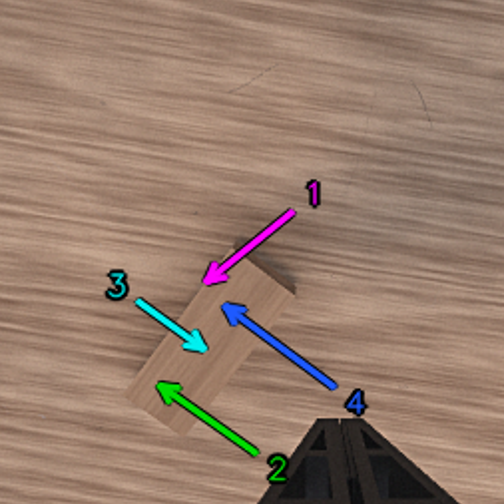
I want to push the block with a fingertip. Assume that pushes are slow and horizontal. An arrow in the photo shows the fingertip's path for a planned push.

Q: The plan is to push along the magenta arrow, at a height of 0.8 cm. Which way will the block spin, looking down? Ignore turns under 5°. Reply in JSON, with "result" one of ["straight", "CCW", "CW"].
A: {"result": "CCW"}
